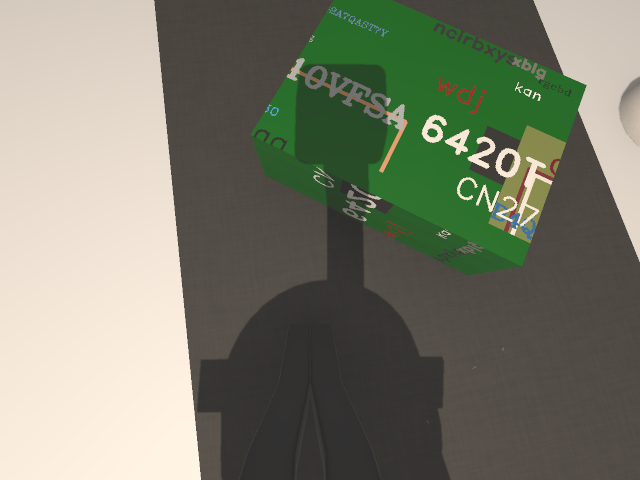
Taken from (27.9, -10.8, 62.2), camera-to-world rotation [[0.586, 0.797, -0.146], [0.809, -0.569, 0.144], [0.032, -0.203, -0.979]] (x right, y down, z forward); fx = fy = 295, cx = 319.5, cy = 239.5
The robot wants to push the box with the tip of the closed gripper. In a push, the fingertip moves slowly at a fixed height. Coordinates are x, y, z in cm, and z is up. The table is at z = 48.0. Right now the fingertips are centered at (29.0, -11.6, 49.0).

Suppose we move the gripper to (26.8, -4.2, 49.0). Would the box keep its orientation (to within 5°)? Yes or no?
No

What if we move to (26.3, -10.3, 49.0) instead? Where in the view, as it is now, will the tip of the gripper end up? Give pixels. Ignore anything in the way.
(297, 265)
